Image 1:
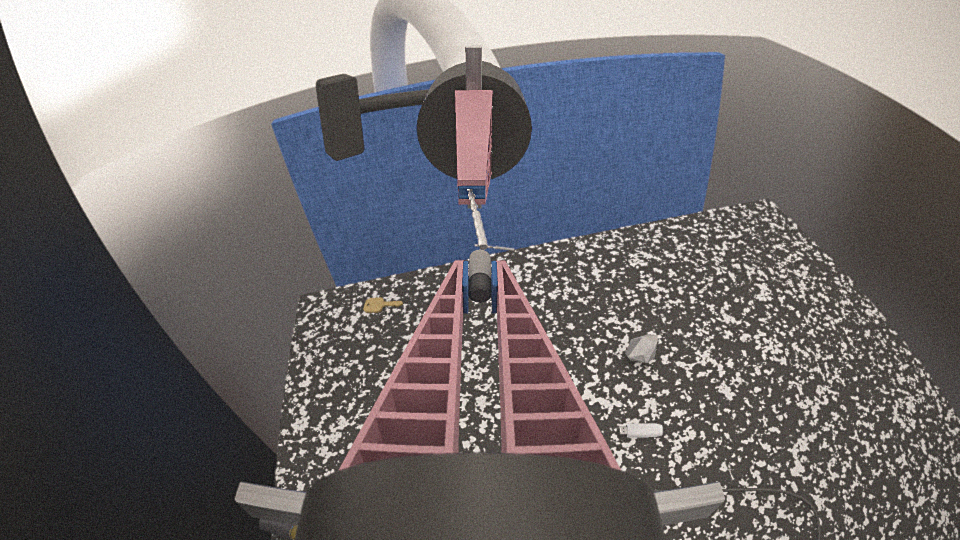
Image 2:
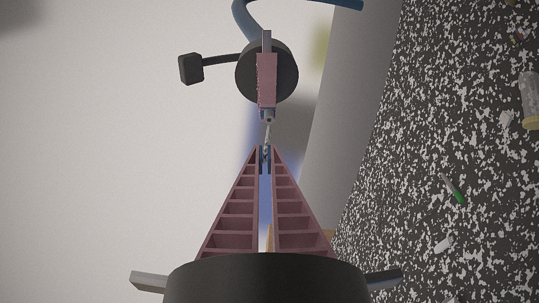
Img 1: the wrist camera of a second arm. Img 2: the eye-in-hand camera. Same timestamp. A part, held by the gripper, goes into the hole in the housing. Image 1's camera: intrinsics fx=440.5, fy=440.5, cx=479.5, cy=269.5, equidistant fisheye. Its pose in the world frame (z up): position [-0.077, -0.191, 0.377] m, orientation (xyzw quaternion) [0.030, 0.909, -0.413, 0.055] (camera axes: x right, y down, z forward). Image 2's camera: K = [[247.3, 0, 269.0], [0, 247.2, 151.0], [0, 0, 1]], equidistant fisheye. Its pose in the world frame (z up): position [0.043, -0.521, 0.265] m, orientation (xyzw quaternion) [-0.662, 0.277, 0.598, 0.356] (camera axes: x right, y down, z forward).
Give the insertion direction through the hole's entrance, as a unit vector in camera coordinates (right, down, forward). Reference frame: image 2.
[-0.02, -0.60, 0.80]
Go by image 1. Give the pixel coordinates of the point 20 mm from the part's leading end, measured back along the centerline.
[477, 220]
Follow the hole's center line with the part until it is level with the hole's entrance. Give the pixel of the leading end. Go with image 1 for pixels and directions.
[483, 258]
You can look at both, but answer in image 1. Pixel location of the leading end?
[483, 247]
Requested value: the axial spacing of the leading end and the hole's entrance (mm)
8.4
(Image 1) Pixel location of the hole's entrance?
[480, 258]
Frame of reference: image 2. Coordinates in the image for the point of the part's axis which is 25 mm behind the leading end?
[267, 139]
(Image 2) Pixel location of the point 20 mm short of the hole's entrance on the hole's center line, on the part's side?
[269, 132]
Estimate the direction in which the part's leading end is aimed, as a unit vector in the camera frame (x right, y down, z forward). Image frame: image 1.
[0.13, 0.65, -0.75]
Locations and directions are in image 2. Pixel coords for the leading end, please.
[269, 126]
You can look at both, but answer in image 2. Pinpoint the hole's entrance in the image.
[269, 120]
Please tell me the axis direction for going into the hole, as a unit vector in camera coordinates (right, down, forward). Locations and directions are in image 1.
[0.00, 0.60, -0.80]
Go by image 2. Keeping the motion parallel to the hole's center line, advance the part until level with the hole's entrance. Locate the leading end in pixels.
[269, 121]
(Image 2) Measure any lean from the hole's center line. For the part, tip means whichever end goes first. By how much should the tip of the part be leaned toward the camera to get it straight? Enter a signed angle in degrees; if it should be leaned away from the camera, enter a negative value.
8°
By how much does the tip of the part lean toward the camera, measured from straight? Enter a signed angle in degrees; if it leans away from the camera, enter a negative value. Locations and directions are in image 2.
-8°
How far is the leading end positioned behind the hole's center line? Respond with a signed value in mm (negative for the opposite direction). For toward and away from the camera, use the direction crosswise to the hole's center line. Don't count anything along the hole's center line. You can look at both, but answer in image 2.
+1.6
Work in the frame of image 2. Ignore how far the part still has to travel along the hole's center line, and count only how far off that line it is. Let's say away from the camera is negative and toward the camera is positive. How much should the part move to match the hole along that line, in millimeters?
+1.6 mm
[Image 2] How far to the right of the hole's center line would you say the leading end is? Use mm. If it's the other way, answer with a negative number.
-0.1
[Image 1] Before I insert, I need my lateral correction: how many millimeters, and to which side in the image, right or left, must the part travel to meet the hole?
1.6 mm, left
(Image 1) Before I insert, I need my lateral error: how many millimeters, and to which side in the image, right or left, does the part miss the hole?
1.6 mm, right
